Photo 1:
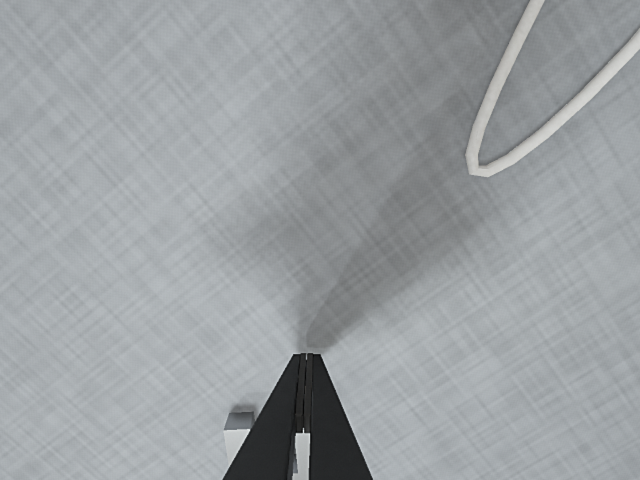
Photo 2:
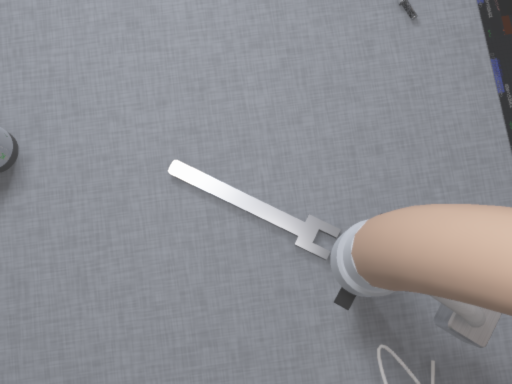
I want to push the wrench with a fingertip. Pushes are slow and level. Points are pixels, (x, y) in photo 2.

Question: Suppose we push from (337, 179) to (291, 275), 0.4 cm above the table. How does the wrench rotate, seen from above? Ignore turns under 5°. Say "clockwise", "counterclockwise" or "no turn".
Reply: clockwise
